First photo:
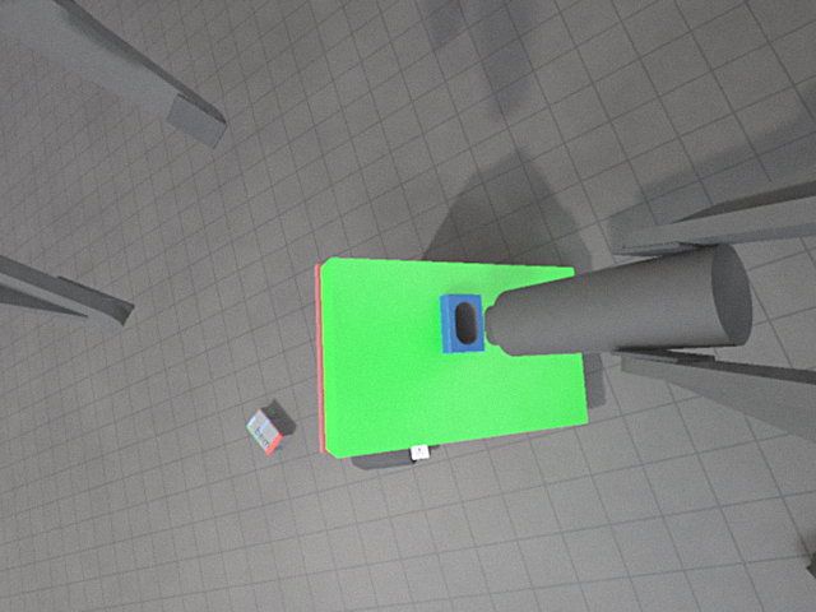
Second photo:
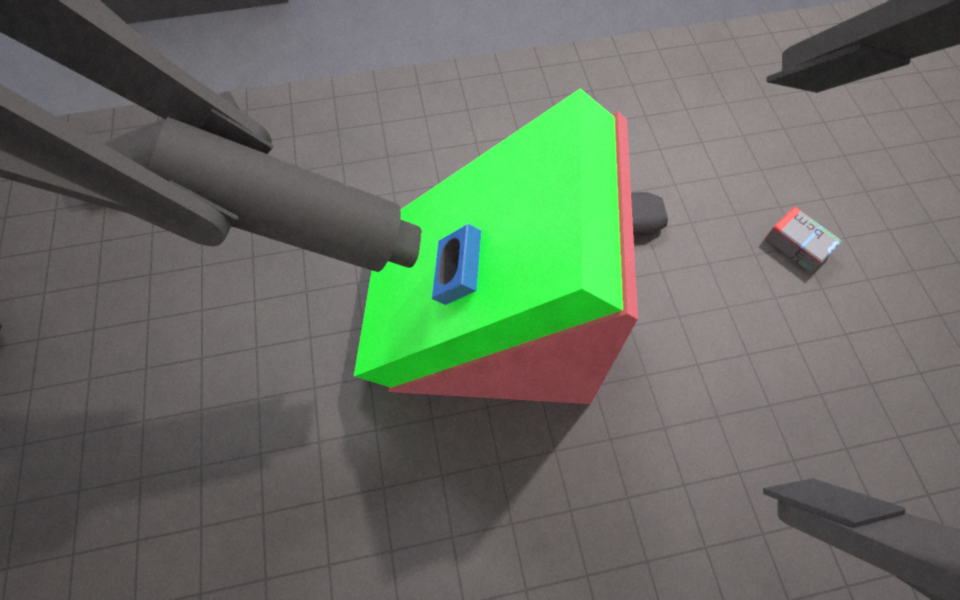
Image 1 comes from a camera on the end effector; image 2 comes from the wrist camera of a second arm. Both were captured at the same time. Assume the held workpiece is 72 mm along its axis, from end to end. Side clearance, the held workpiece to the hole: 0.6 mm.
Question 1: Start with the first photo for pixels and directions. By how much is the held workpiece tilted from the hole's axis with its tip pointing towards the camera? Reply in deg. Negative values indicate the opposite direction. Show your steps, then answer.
Tip at (492, 325)
50 mm back along its center line: (632, 307)
If it were straight, that would be at (609, 309)
The difference has a component of 25.7 px farther from the camera
At about 2.93 px/mm, that's 25.7 / 2.93 = 8.8 mm
Its tail end leans asin(8.8 / 50) = 10° that way, so its tip points closer to the camera
=> 10

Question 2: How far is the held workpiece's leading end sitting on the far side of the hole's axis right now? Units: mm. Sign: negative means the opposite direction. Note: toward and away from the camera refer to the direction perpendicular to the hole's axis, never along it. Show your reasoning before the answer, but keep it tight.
The first photo: tip at (492, 325), hole at (466, 323)
The second photo: tip at (415, 247), hole at (449, 260)
Let g be the gap along the axis, d the offset away from the first photo's camera, and s the offset downward in the first photo
s ≈ 2.4 mm
In the first photo it looks 8.5 mm out along the axis: 0.52 g + 0.86 d - 0.01 s = 8.5
In the second photo it looks 11.0 mm out along the axis: 0.86 g + 0.39 d + 0.34 s = 11.0
Solving: g = 10.1 mm, d = 3.8 mm
=> 3.8

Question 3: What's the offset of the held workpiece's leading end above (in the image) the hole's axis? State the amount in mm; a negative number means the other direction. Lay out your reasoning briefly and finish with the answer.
Tip at (492, 325), hole at (466, 323)
Gap along the axis ≈ 10.1 mm
Pushed straight in, it lands at (476, 328)
Its miss has a component of 6.5 px down in the image
Scale that way ≈ 2.75 px/mm
Offset = 6.5 / 2.75 = 2.4 mm
=> -2.4
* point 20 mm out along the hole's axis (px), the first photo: (498, 317)
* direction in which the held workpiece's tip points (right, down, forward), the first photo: [-0.55, 0.13, 0.83]
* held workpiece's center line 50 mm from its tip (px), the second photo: (245, 188)
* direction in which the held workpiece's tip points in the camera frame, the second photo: [0.84, 0.28, 0.46]
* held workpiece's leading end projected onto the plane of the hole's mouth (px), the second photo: (441, 259)

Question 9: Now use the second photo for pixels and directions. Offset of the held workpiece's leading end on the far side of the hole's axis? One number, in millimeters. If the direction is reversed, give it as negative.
4.5

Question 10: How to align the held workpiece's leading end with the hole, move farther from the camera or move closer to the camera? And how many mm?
closer, 4.5 mm
